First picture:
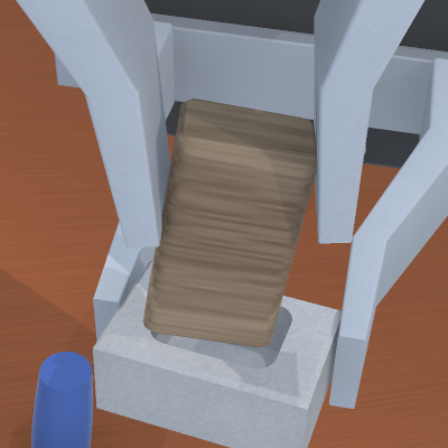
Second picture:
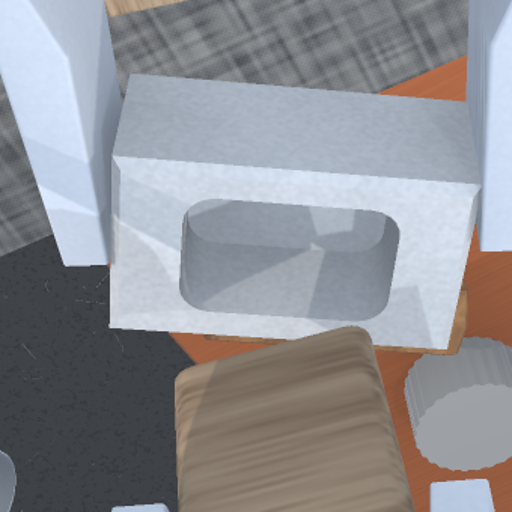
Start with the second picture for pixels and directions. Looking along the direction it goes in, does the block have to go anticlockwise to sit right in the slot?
No
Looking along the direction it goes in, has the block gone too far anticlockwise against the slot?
Yes
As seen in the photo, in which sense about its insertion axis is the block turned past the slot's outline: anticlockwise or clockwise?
anticlockwise
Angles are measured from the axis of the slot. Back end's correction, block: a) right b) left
b
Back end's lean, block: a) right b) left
a
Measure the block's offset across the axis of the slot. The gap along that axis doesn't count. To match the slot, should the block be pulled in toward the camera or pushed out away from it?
Pulled in
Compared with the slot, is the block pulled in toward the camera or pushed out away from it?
Pushed out
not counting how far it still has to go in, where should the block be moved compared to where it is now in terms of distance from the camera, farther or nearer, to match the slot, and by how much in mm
nearer, 8.6 mm
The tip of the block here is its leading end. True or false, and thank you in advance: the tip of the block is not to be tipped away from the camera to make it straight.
True
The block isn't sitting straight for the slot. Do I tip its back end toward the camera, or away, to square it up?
Away
